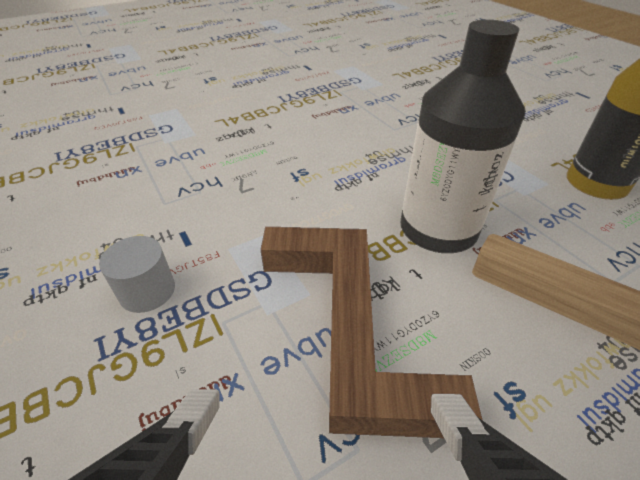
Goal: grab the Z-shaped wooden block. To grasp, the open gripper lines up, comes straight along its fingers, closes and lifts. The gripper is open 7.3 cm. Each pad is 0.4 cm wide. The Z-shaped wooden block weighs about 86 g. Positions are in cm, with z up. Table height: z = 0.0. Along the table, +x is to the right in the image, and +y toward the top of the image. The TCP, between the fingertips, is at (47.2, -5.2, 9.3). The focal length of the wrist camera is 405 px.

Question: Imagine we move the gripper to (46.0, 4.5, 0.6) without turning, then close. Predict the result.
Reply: A finger hits the Z-shaped wooden block on the way in.

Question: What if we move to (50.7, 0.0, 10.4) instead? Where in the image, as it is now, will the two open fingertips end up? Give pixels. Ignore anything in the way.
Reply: (321, 266) and (496, 268)

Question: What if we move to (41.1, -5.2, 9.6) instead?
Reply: (40, 395) and (253, 399)

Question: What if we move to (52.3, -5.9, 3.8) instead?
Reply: (358, 473) and (530, 477)
